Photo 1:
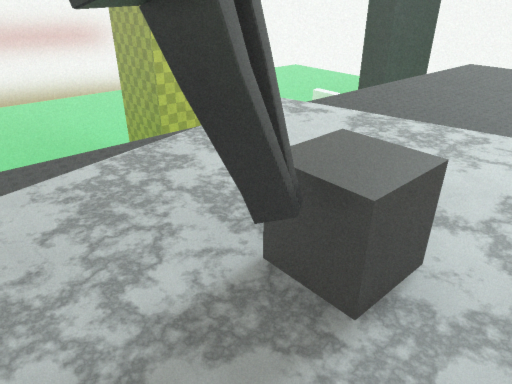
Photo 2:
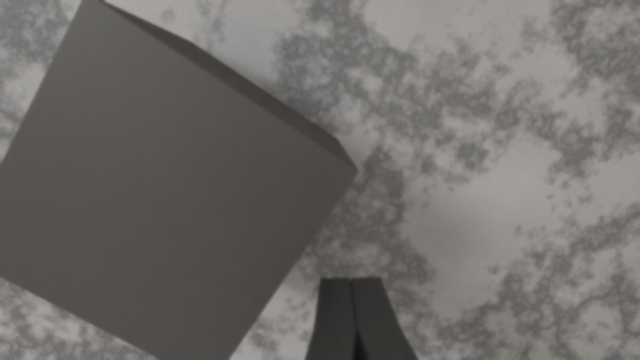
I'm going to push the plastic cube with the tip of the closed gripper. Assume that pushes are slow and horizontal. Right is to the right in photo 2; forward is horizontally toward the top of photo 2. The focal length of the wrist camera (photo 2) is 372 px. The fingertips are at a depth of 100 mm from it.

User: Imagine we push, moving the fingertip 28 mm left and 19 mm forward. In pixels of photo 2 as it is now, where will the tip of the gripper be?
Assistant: [239, 237]

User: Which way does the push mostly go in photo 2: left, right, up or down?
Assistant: left

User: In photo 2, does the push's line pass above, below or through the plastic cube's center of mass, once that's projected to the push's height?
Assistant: Through it

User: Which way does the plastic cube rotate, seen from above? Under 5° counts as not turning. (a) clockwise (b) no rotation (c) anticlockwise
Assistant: b

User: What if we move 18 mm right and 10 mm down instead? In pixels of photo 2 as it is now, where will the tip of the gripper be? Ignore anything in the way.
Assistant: [405, 284]
